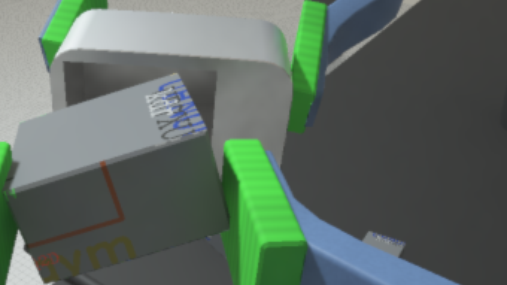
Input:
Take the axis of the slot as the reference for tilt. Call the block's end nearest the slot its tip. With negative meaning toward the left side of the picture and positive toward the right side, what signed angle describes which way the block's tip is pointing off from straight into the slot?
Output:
-9°
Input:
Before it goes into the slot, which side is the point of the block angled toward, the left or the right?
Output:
It's angled toward the left.
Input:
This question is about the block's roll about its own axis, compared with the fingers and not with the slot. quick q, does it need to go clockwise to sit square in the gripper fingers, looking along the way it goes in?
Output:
yes
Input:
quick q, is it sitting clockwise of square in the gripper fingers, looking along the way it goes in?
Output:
no
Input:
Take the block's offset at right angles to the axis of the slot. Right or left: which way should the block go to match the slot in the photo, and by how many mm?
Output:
Right, 3.8 mm
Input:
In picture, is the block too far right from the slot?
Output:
No
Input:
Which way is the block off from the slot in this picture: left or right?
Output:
left
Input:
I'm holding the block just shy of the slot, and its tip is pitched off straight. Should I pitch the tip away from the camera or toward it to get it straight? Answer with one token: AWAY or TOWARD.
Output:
TOWARD
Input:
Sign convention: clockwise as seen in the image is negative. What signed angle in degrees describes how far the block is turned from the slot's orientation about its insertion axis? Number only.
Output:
17
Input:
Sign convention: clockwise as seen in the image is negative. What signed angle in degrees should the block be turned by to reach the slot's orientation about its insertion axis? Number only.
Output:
-17
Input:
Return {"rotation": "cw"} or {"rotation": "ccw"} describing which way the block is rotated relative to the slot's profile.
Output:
{"rotation": "ccw"}
